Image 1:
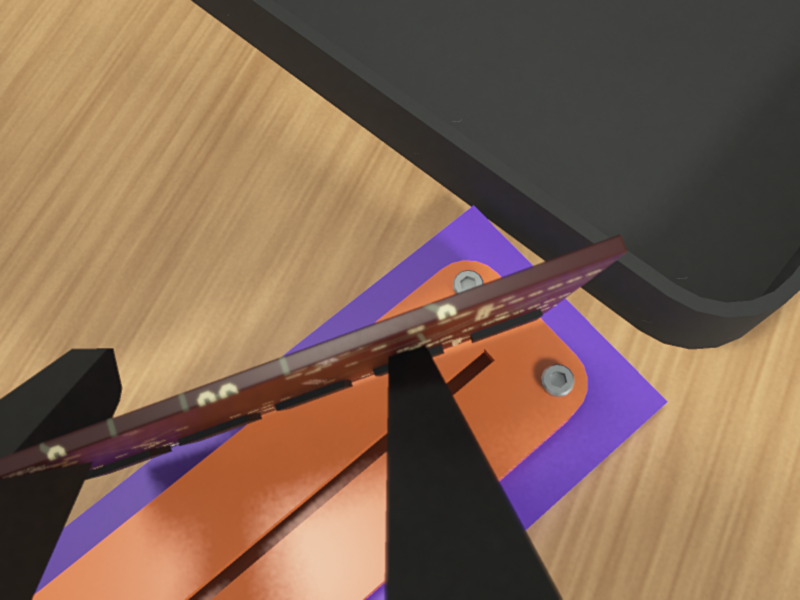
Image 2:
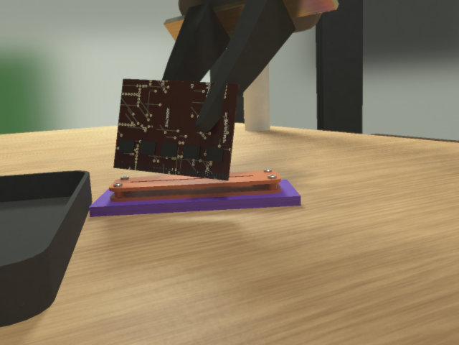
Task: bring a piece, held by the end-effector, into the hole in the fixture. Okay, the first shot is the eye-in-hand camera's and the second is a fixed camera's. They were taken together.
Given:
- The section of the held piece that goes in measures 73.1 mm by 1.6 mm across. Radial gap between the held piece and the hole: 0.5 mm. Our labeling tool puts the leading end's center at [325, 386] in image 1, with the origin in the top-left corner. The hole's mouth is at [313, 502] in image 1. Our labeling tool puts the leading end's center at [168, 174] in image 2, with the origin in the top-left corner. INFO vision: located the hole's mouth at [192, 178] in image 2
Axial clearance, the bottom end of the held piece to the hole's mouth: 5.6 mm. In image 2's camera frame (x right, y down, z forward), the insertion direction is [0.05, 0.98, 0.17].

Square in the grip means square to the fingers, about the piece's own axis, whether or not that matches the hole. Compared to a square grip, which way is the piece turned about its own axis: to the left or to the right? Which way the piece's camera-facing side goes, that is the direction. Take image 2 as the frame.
right

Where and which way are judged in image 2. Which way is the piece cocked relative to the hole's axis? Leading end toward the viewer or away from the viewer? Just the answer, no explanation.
toward

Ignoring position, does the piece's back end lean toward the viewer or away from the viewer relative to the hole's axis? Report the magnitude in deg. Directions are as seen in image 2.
9 degrees away

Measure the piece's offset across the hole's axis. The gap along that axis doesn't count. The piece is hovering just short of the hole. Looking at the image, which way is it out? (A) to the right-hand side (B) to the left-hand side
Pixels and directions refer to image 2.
B

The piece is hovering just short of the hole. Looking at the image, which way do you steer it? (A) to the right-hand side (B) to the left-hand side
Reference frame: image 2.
A

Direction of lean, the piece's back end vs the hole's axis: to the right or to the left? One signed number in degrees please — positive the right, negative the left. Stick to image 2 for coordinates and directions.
10

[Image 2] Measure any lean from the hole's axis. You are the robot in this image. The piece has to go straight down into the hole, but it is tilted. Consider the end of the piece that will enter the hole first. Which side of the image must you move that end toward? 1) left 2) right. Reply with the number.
2

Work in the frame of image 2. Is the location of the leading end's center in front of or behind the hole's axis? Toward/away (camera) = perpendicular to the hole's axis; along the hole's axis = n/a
in front

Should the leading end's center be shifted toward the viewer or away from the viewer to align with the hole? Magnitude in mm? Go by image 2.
11 mm away

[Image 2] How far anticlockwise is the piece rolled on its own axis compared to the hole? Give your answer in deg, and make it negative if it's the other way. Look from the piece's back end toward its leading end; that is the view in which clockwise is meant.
-21

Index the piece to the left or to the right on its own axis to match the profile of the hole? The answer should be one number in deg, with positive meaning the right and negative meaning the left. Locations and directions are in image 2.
21
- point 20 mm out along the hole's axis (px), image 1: [287, 490]
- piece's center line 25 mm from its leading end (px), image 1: [290, 388]
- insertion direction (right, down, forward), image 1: [0.06, 0.34, 0.94]
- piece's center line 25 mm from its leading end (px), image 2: [173, 131]
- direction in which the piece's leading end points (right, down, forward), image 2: [-0.11, 0.99, 0.00]
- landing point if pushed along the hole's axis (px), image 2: [169, 183]
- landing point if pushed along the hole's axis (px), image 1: [331, 394]

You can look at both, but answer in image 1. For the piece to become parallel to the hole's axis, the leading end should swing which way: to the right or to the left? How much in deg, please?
1 degree left

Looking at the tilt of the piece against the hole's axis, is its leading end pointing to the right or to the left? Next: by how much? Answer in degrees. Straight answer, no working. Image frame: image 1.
1 degree right

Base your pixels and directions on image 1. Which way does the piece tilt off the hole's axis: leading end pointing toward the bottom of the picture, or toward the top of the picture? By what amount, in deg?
13 degrees up
